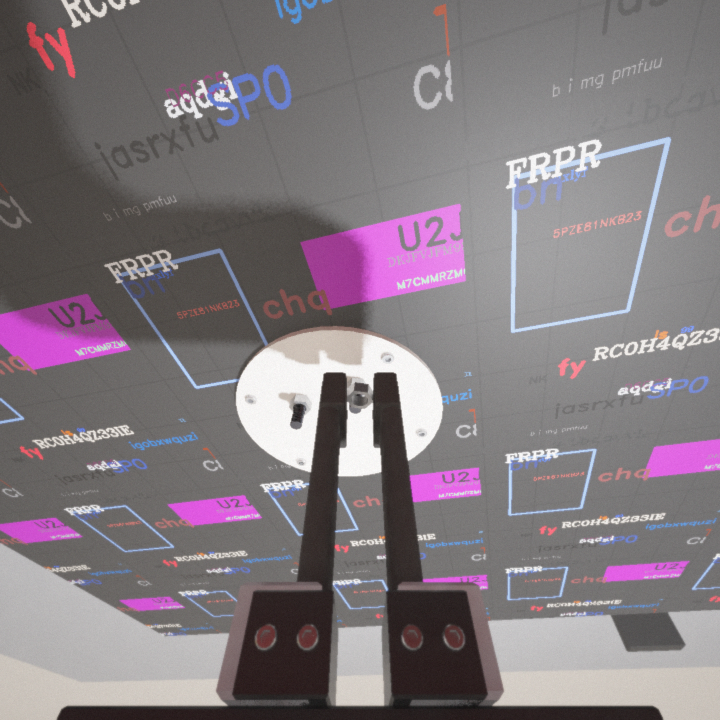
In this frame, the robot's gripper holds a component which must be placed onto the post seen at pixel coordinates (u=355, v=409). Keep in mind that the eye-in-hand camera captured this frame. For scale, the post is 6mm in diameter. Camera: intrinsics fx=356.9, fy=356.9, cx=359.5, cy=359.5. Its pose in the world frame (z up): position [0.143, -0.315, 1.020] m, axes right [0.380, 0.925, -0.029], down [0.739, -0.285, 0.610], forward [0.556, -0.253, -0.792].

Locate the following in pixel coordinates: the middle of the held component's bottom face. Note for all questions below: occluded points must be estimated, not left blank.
(360, 390)
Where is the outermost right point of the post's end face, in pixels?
(361, 410)
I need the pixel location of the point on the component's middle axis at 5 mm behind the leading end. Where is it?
(359, 400)
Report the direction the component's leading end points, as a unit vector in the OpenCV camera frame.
[0.08, -0.65, 0.75]
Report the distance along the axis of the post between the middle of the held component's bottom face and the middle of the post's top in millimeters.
7.8 mm
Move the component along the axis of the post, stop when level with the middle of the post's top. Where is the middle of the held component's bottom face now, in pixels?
(361, 378)
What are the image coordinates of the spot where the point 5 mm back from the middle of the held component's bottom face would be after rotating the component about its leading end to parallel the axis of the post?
(360, 399)
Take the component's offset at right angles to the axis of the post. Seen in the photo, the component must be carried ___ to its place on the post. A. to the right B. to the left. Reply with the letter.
B
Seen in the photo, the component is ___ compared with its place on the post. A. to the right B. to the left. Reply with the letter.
A
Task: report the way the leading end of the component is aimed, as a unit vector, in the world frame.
[-0.04, 0.07, -1.00]
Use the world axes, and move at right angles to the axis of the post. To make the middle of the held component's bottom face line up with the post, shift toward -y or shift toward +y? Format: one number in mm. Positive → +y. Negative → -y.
-9.5
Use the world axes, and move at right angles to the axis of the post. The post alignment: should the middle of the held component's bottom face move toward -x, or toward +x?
+x
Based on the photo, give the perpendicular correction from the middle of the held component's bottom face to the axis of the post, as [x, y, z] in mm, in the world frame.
[16.4, -9.5, 0.0]
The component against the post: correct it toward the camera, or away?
away
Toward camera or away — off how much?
18.9 mm toward the camera.
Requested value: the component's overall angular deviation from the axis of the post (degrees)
4 degrees
